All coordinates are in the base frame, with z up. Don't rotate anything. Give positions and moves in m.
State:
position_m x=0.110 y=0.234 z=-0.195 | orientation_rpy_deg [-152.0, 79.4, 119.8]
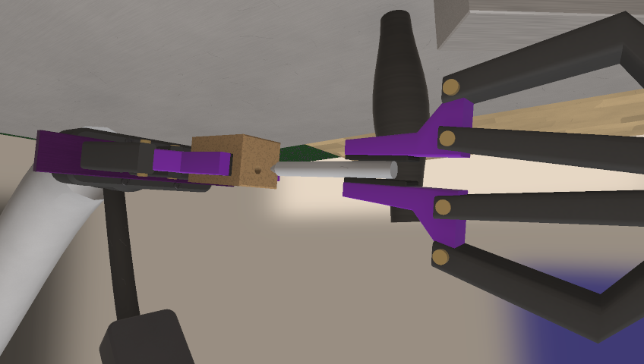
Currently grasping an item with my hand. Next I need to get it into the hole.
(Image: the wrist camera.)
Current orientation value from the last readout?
[-152.0, 79.4, 119.8]
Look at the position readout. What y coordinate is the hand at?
0.234
